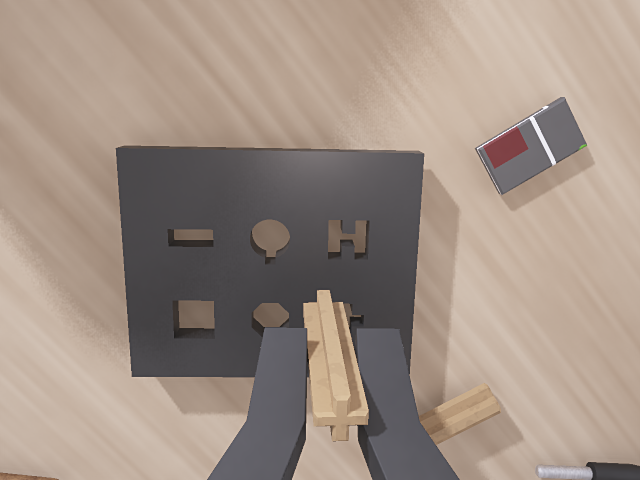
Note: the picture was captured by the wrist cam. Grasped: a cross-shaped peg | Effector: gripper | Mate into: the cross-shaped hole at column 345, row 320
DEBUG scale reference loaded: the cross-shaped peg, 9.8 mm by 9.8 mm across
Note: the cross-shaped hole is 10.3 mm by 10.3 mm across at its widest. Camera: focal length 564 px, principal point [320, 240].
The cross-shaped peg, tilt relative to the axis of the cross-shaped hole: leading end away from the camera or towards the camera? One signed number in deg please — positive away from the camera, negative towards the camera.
-6.0
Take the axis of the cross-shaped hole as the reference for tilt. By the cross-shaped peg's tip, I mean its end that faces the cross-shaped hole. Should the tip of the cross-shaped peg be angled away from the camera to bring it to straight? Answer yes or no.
yes
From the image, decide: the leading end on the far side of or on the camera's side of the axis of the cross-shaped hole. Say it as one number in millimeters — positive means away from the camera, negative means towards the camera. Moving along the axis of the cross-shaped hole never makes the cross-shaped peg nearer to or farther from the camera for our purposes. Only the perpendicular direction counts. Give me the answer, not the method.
-11
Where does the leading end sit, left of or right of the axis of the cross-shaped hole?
Left
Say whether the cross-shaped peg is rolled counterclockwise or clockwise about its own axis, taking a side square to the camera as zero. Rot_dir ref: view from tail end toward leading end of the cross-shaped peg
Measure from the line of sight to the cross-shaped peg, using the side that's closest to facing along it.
Clockwise
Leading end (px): [322, 306]
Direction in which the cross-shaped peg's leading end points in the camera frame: [-0.07, -0.35, 0.94]
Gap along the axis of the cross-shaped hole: 15 mm
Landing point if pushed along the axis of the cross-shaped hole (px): [320, 287]
